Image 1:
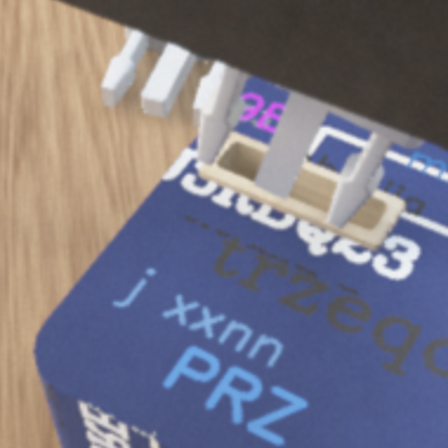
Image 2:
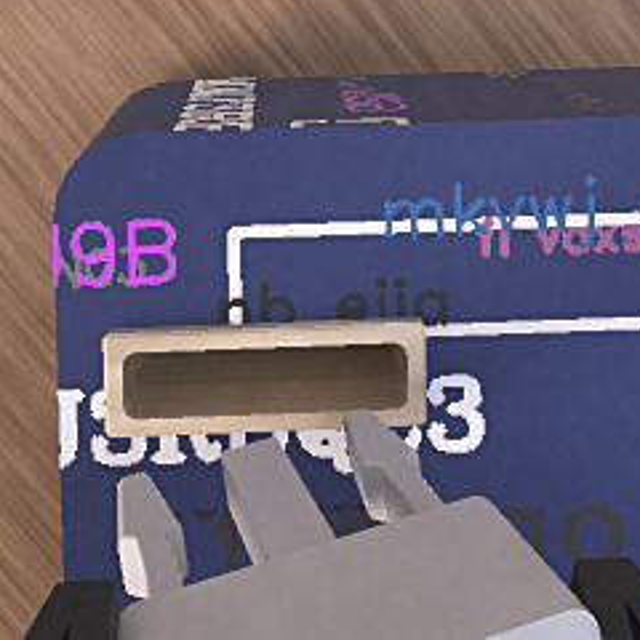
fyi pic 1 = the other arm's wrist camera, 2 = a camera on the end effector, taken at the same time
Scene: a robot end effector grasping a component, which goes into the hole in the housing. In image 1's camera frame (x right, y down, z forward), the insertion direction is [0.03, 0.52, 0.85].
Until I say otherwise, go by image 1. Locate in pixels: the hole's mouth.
(300, 184)
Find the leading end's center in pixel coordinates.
(275, 181)
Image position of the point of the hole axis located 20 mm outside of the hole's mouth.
(310, 92)
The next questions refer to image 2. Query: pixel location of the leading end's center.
(251, 470)
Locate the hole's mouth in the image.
(265, 381)
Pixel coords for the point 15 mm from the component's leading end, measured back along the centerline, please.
(289, 544)
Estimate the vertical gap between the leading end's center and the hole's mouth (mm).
6.1
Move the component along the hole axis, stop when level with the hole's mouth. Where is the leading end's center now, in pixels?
(252, 444)
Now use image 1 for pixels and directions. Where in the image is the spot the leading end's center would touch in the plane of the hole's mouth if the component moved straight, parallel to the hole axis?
(273, 206)
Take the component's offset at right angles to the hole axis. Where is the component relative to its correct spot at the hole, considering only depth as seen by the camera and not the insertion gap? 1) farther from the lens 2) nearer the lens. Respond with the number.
2
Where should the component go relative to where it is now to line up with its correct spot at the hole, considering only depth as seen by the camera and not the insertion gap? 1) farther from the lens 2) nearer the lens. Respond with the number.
1
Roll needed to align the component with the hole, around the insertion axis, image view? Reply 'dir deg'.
cw 8
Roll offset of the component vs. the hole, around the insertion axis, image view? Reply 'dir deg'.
ccw 8
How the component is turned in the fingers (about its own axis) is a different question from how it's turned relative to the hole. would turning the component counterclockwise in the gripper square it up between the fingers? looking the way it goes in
no
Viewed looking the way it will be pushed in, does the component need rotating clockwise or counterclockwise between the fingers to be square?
clockwise
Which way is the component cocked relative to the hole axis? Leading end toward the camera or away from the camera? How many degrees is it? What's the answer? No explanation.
6 degrees away
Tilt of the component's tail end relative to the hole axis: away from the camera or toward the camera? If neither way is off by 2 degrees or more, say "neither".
Toward
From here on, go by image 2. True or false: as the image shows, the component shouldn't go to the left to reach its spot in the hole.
True
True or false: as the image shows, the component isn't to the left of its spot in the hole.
False
